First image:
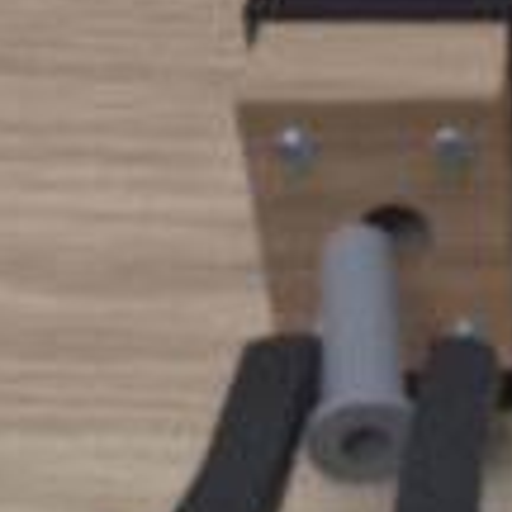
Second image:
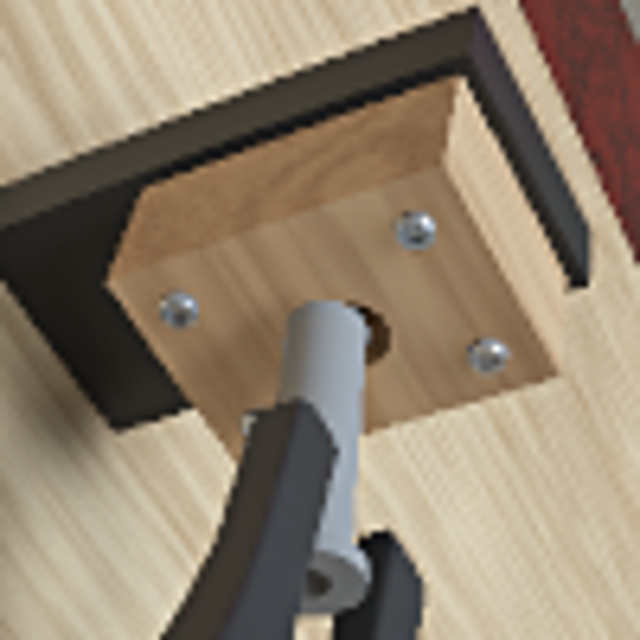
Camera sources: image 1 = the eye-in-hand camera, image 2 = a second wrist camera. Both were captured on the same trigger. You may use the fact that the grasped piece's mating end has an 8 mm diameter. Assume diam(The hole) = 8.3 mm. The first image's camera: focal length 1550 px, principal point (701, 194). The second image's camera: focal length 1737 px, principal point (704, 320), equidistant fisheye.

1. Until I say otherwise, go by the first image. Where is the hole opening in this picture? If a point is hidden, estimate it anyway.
(395, 234)

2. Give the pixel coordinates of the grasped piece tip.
(356, 254)

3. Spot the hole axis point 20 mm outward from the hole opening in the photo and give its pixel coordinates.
(374, 357)

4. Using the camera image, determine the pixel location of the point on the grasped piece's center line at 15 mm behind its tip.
(361, 344)

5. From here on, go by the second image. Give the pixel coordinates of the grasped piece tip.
(325, 329)

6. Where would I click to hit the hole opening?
(349, 335)

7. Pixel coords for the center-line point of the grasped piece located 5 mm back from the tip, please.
(322, 368)

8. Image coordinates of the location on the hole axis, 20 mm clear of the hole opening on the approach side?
(320, 478)

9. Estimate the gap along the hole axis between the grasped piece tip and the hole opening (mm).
3

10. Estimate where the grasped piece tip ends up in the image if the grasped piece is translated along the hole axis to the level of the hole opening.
(330, 307)

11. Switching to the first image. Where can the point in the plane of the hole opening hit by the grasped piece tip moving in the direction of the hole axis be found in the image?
(360, 236)

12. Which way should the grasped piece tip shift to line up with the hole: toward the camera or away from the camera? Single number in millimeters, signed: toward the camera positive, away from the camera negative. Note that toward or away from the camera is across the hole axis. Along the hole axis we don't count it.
1

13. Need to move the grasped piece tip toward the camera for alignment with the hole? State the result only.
Yes

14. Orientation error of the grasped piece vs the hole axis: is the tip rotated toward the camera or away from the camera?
Away

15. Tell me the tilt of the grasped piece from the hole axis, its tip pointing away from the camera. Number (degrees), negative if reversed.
2

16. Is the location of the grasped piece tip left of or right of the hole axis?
Left

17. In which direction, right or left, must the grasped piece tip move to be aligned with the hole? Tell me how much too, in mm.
4 mm right

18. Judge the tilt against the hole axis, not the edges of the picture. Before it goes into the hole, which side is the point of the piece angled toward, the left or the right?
It's angled toward the left.

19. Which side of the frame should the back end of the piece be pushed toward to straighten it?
Left
